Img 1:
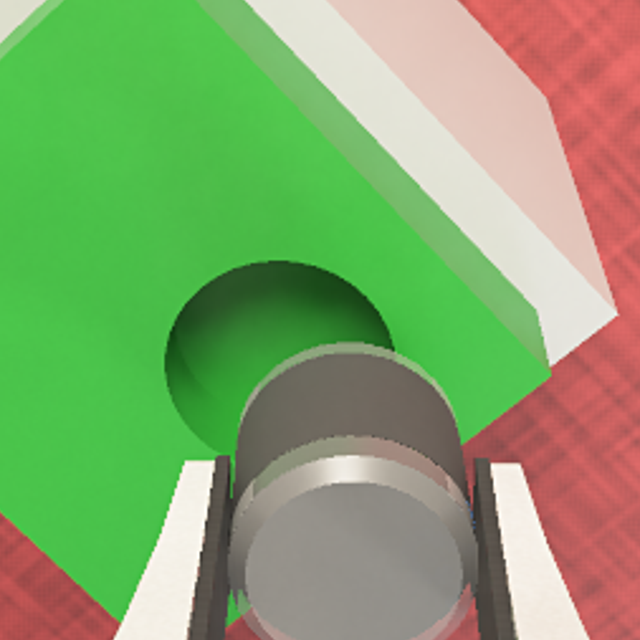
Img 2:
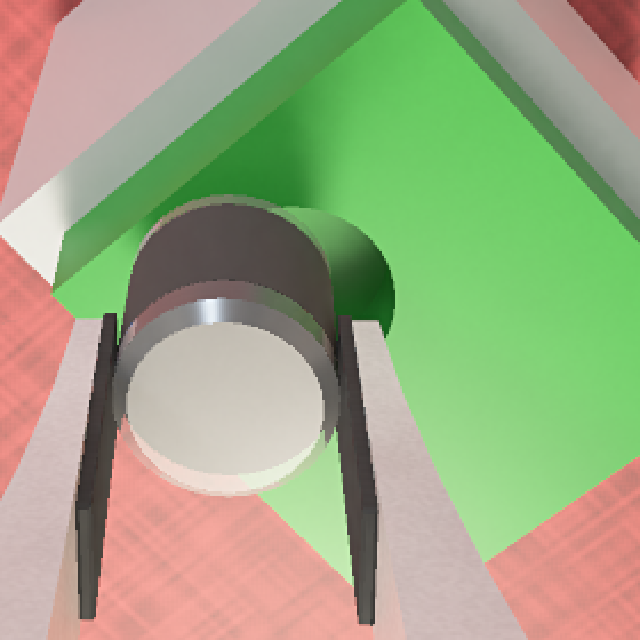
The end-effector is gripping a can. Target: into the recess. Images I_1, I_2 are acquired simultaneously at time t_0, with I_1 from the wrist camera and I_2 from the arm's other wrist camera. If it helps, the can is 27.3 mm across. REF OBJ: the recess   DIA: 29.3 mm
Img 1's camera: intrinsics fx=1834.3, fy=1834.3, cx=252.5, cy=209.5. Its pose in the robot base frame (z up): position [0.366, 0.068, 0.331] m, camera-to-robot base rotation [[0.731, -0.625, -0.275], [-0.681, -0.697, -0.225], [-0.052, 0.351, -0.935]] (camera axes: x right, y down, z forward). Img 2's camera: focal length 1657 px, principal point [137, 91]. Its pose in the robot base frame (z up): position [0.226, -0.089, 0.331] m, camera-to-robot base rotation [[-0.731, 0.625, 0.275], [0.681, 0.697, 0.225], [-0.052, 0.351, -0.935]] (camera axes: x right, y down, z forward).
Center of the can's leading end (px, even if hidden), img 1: [347, 436]
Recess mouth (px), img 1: [280, 367]
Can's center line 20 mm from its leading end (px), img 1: [351, 516]
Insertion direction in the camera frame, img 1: [0.05, -0.35, 0.93]
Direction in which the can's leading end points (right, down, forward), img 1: [0.03, -0.34, 0.94]
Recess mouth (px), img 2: [291, 301]
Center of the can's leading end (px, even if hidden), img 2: [231, 279]
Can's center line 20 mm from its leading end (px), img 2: [227, 353]
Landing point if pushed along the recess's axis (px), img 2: [231, 259]
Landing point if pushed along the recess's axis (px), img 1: [347, 414]
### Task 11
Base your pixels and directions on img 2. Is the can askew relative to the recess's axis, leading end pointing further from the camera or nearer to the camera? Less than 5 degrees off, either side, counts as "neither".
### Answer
neither
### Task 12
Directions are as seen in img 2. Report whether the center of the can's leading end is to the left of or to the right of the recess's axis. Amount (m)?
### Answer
0.008 m left
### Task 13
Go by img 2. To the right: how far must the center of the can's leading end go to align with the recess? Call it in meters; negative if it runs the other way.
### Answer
0.008
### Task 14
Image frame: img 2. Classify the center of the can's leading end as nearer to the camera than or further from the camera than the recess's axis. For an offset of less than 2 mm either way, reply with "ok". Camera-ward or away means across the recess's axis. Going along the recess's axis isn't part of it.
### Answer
Nearer
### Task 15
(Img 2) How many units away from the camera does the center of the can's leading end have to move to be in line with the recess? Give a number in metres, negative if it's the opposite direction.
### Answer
0.007
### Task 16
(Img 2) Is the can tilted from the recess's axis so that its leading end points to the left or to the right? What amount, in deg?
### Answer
1 degree right
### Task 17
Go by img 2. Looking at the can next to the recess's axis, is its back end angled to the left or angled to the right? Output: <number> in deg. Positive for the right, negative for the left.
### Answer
-1
